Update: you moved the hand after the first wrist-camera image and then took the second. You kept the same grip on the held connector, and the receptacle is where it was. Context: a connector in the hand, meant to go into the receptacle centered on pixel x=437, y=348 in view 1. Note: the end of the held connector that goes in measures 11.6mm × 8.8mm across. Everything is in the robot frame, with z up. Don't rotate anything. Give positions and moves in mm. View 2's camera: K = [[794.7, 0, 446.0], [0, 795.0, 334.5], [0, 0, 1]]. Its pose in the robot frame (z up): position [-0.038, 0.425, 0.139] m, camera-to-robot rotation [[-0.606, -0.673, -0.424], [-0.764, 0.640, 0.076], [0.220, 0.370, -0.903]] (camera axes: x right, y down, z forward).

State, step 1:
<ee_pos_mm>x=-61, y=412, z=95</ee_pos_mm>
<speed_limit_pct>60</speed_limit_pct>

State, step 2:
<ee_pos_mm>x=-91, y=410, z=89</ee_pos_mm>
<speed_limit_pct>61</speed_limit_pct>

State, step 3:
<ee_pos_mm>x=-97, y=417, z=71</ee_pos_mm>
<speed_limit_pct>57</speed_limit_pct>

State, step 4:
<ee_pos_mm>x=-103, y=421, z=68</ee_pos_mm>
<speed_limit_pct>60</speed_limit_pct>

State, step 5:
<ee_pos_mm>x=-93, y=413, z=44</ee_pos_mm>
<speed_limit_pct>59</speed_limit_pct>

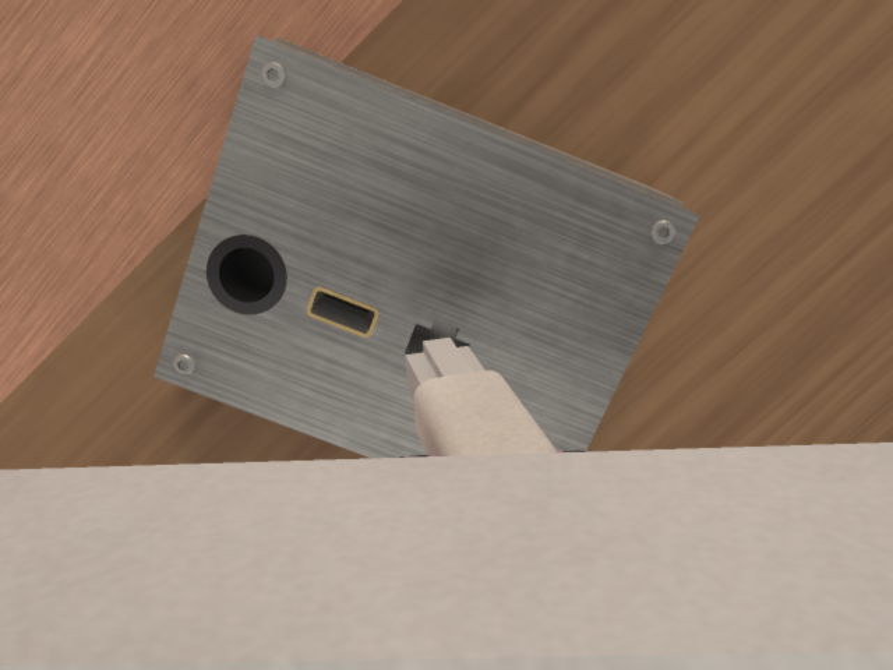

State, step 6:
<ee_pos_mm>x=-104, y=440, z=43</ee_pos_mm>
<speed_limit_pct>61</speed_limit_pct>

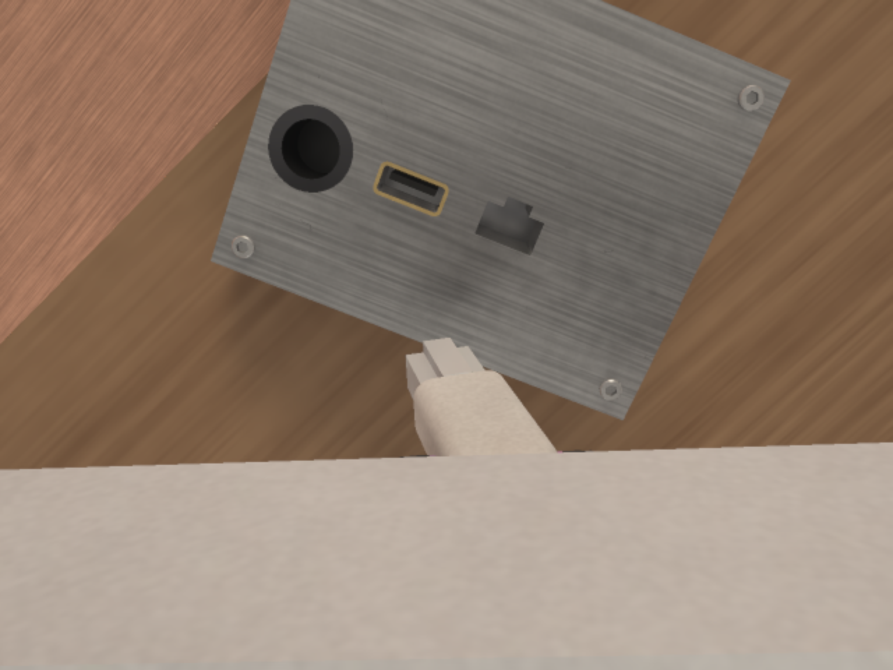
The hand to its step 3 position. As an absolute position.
x=-97, y=417, z=71

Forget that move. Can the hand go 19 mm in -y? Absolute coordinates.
x=-104, y=421, z=43
